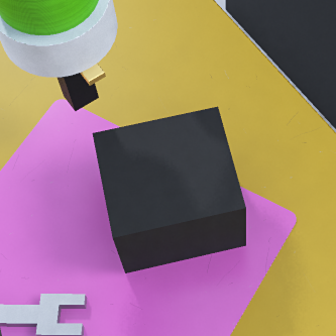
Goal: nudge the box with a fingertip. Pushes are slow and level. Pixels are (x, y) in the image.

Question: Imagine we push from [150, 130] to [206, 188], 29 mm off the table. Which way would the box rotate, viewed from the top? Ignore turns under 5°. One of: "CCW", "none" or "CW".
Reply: CW
